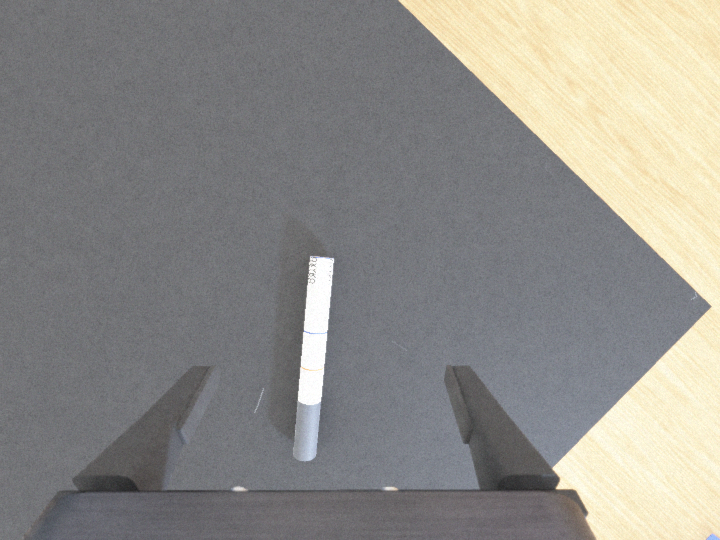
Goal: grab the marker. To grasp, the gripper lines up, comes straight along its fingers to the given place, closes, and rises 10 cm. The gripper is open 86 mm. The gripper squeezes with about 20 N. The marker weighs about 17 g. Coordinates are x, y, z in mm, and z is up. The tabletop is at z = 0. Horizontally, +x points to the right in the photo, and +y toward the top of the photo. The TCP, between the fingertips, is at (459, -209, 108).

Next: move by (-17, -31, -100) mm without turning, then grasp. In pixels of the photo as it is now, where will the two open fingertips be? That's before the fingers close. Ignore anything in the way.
(258, 361) and (380, 361)

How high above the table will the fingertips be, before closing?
7 mm

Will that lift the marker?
Yes
